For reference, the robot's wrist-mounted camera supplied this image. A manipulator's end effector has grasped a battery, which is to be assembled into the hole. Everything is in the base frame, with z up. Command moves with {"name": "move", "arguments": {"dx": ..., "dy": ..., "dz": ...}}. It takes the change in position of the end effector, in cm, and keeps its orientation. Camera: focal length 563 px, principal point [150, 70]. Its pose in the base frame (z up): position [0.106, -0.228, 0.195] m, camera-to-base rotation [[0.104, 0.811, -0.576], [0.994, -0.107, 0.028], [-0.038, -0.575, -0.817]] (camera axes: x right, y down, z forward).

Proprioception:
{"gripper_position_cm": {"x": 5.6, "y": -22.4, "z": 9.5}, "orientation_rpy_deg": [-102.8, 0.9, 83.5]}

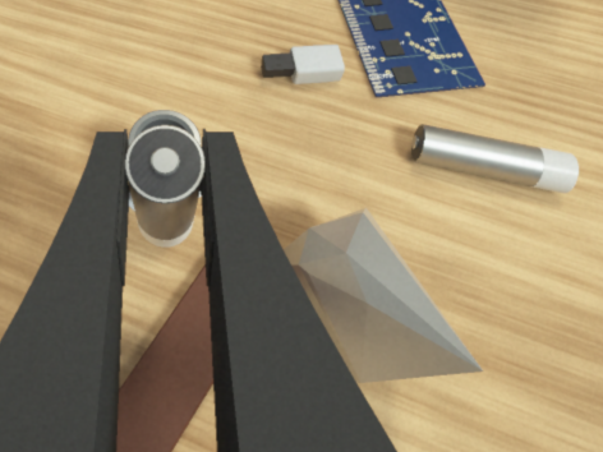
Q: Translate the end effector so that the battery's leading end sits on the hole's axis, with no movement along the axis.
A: {"name": "move", "arguments": {"dx": -2.9, "dy": 0.4, "dz": 0.2}}
